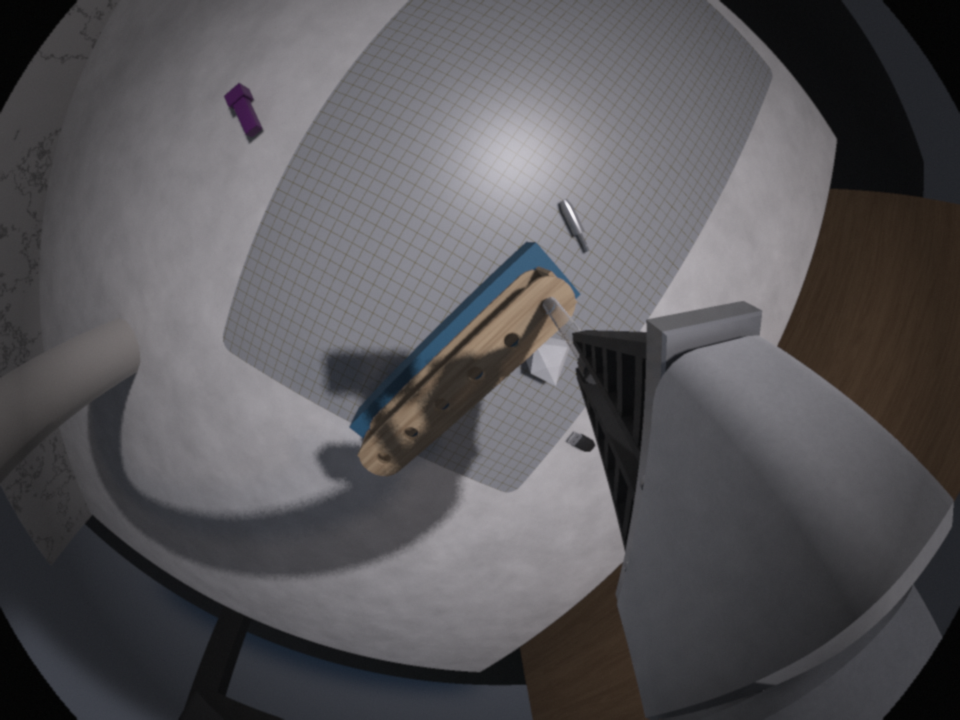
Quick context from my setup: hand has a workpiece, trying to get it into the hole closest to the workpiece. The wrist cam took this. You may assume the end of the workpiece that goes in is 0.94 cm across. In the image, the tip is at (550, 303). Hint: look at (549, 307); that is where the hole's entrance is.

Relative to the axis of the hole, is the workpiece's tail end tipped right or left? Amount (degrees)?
3.5° left

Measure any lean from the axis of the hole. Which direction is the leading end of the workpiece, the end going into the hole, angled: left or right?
right

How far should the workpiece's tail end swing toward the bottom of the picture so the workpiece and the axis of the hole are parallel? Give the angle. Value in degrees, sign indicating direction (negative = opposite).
-5.1

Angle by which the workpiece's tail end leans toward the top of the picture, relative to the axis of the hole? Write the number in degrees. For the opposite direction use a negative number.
-5.1

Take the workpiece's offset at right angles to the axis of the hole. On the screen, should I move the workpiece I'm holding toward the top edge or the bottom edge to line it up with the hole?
bottom

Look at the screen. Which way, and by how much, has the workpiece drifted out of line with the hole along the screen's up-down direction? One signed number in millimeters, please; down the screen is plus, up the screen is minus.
-3.1 mm

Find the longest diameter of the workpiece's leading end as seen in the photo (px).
13

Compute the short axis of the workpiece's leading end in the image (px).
13

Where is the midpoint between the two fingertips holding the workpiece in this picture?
(581, 354)

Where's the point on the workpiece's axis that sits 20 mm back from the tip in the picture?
(557, 313)

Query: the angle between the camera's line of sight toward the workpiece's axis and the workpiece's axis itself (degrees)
20.3

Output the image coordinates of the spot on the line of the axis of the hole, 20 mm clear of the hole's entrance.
(558, 314)

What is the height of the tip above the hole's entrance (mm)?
4.7

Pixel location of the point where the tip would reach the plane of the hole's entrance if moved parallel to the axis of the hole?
(548, 302)
